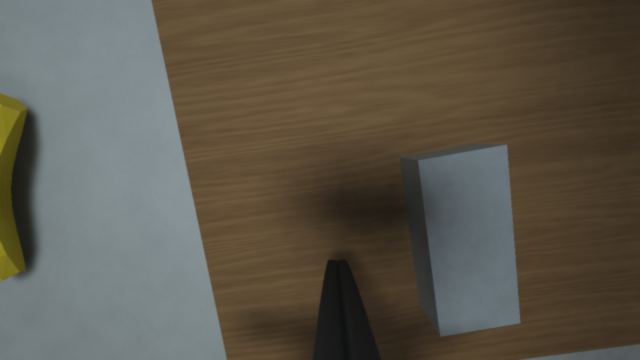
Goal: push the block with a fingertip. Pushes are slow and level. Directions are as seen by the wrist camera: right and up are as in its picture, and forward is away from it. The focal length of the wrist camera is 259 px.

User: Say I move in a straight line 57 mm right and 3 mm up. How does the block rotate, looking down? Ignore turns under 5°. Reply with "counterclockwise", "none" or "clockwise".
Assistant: counterclockwise

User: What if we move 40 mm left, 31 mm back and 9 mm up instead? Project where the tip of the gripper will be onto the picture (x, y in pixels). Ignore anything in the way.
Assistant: (224, 267)

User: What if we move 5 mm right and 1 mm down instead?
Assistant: (348, 266)

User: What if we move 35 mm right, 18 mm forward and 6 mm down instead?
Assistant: (400, 264)
